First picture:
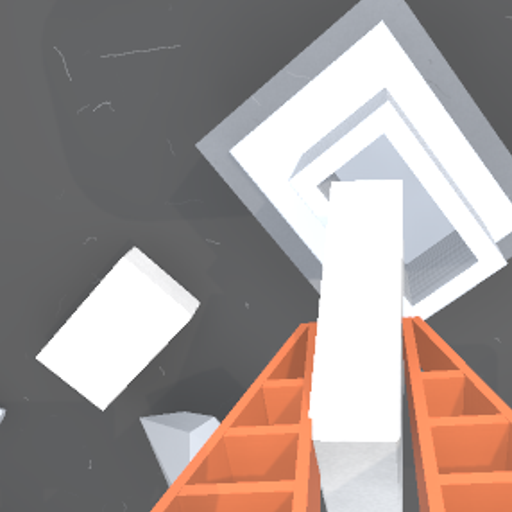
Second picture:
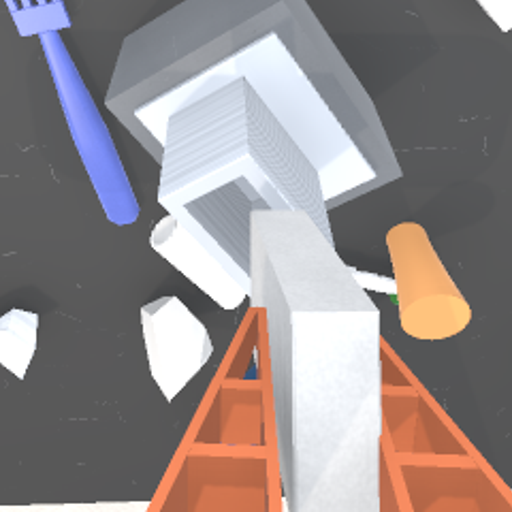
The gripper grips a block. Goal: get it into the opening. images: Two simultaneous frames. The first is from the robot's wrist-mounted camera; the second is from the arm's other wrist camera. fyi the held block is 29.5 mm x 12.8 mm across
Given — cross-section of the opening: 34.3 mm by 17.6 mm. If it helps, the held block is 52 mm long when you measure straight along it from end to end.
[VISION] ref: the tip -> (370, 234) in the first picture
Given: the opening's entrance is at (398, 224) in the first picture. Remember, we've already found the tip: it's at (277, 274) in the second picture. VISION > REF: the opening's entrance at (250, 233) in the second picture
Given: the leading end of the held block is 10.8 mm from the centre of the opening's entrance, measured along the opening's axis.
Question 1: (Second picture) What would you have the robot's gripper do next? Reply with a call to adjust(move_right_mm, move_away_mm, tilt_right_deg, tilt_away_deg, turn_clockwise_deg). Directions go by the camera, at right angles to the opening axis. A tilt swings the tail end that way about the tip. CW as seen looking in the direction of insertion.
adjust(-5.8, -1.8, -6, 30, -35)
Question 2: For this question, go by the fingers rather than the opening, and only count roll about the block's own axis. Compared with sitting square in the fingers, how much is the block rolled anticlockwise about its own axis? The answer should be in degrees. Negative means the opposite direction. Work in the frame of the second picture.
1
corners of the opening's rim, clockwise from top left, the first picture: (316, 186), (383, 132), (479, 261), (412, 306)
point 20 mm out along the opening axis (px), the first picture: (402, 252)
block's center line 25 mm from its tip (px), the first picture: (365, 338)
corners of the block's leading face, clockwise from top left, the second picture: (252, 212), (302, 211), (303, 337), (252, 339)
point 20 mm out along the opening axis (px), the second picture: (254, 307)
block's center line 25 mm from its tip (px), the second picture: (299, 327)
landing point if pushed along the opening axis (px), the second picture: (273, 236)
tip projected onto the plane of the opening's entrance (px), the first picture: (370, 220)
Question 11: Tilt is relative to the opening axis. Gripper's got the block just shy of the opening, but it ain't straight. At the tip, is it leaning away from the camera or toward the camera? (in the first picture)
Toward
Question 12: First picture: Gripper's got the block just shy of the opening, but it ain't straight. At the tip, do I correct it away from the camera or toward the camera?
Away
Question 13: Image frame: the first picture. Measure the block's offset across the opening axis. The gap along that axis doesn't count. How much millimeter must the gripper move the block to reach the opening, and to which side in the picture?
5.9 mm to the right
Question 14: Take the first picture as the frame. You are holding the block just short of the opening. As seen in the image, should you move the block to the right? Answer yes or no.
Yes
